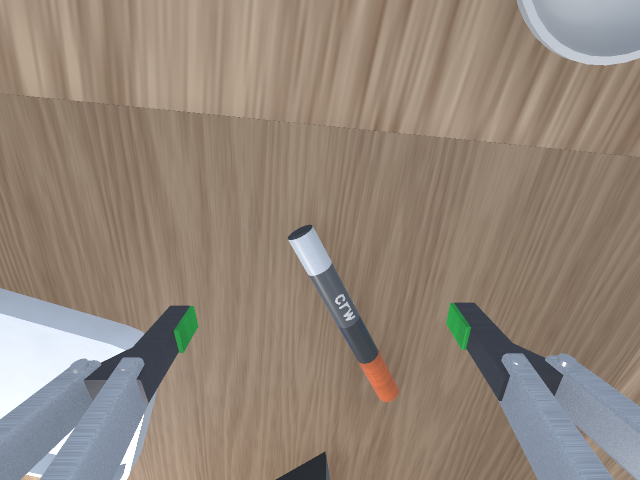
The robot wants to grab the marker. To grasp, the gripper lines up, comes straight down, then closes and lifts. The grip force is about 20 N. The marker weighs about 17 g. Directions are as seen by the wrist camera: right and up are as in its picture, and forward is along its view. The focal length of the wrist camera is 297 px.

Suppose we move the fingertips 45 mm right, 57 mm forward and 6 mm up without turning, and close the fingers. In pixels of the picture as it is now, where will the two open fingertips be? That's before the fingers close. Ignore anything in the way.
[306, 283] and [480, 281]

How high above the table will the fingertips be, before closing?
5 mm

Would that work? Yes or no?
Yes
